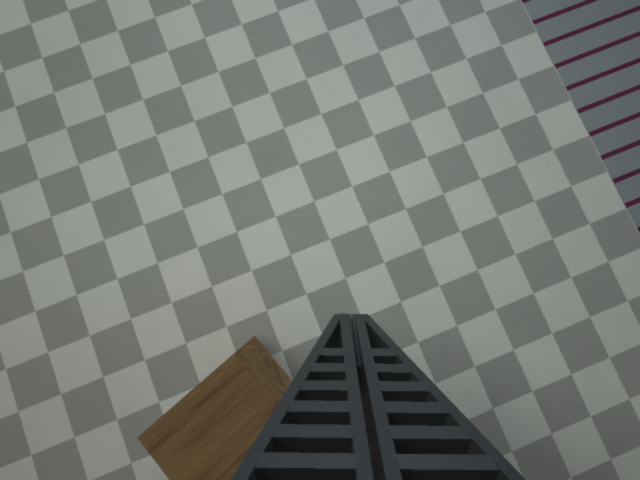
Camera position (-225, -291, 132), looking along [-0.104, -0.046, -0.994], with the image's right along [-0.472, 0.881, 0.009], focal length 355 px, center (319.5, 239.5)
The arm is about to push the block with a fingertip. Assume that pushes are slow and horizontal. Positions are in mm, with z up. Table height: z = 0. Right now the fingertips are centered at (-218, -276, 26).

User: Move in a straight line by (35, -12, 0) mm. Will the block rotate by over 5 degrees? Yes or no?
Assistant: Yes

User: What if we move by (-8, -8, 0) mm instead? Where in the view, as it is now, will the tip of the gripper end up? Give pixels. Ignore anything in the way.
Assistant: (339, 289)

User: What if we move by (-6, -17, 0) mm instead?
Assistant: (309, 282)

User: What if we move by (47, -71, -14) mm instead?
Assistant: (88, 346)

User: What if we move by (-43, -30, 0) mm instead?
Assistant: (329, 157)

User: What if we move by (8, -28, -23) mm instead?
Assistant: (263, 301)
